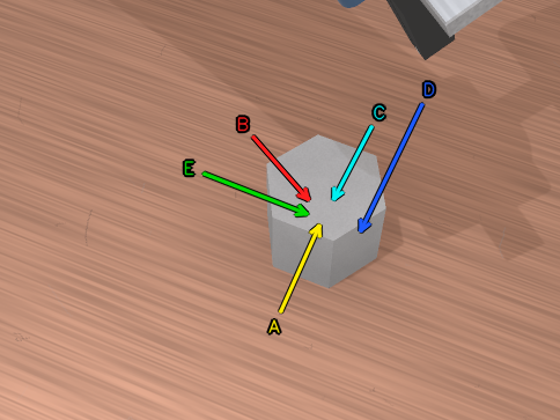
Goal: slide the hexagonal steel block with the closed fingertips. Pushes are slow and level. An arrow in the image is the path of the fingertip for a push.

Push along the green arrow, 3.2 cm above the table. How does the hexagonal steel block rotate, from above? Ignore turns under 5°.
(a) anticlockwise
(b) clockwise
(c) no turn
a

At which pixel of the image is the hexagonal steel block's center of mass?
[323, 212]

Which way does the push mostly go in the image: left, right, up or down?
right

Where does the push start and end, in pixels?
From [204, 173] to [306, 213]
